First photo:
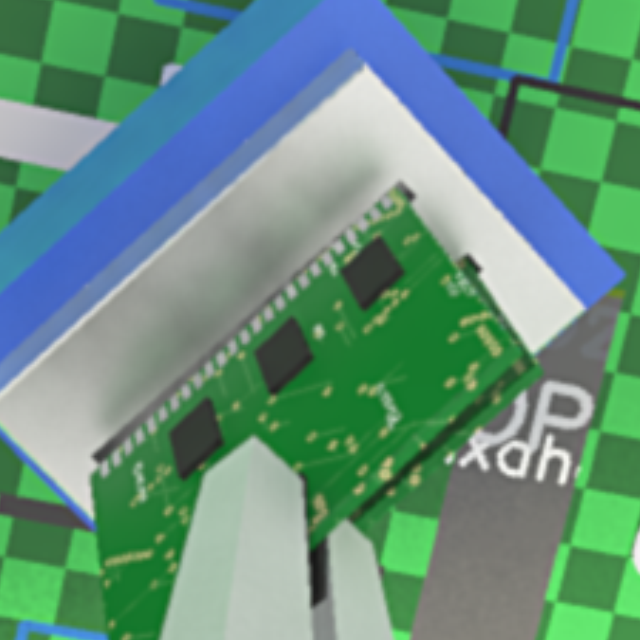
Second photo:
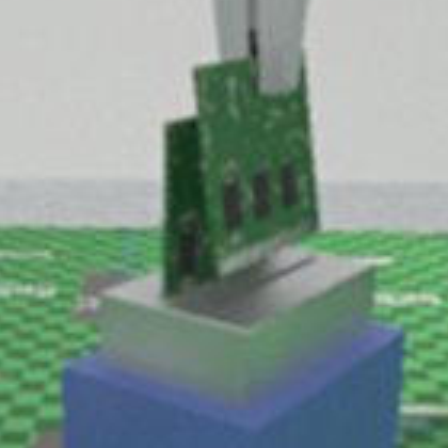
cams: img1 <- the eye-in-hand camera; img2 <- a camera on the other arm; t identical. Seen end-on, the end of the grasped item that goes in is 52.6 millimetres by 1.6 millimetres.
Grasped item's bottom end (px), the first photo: (244, 335)
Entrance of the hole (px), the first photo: (252, 327)
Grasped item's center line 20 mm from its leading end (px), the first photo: (269, 403)
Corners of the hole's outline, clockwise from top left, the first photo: (90, 456), (400, 179), (417, 197), (106, 473)
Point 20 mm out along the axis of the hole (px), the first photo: (258, 375)
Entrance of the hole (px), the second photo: (264, 281)
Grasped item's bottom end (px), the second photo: (271, 252)
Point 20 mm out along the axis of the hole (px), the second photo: (267, 207)
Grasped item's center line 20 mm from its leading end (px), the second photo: (264, 175)
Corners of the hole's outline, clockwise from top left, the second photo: (200, 307), (309, 257), (319, 259), (211, 310)
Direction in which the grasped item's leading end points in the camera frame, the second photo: [0.13, 0.97, 0.19]
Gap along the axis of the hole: 8 mm
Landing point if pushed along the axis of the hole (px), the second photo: (270, 282)
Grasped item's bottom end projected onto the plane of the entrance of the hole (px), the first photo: (243, 317)
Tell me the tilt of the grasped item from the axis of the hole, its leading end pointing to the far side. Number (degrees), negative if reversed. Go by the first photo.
-7.0
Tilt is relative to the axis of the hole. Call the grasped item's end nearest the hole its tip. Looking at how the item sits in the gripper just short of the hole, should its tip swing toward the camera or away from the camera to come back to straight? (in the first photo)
Its tip should swing 7.0° away from the camera.
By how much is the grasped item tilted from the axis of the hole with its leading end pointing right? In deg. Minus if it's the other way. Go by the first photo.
-5.6
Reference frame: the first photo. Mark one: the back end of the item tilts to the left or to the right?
right
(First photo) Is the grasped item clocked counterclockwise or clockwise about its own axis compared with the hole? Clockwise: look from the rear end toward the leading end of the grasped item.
Counterclockwise
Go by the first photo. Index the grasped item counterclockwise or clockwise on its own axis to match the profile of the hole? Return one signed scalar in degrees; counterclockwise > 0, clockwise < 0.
-1.6
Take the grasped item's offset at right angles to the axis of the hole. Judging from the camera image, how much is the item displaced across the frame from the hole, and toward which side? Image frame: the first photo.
1 mm toward the left
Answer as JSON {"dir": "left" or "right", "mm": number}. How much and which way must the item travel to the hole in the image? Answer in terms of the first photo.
{"dir": "right", "mm": 1}
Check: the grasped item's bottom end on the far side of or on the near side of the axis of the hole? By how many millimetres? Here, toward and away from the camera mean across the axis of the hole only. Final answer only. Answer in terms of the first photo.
2 mm to the near side
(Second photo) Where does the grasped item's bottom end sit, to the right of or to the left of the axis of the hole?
Right
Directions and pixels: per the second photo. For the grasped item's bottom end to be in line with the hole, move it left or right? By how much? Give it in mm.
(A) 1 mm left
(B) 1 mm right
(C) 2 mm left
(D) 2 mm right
C
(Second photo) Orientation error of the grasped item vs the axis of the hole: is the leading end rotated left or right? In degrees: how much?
8.0° right
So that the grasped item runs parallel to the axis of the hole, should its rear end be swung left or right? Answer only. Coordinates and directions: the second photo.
Right
